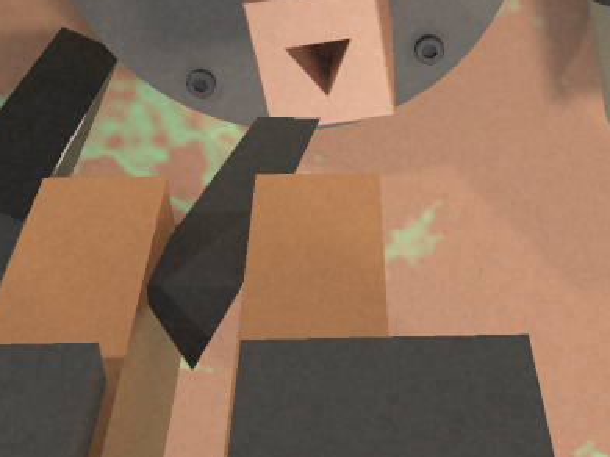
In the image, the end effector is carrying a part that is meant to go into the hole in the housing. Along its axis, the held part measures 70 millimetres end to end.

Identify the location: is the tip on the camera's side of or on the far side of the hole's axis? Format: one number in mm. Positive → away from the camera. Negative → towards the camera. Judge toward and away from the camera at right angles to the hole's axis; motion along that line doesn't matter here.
1.6
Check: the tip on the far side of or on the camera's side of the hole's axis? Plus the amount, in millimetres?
Far side, 1.6 mm
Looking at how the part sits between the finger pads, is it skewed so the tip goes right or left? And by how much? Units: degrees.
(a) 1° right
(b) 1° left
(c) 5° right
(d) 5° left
c
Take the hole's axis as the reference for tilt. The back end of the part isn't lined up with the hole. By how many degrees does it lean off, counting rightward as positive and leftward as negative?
-5°
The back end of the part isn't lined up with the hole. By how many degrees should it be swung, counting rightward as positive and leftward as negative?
+5°
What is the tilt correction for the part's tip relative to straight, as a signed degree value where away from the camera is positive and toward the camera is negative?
-12°
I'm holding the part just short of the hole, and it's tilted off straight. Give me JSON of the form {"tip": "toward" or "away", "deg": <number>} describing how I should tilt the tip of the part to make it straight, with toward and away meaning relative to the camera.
{"tip": "toward", "deg": 12}
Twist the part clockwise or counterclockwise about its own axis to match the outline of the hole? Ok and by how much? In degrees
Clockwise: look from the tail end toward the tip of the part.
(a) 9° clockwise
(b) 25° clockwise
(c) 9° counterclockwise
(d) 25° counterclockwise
c
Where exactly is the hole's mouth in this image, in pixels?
(320, 61)
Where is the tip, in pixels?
(289, 135)
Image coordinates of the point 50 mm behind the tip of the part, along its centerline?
(229, 242)
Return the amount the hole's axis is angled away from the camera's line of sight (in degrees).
22°
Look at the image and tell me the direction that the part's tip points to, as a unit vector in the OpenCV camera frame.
[0.07, -0.28, 0.96]
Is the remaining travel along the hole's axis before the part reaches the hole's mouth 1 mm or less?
No
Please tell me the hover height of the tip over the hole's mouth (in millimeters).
28.2 mm
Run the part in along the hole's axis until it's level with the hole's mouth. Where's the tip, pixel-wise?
(300, 67)
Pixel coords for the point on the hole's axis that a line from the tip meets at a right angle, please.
(312, 129)
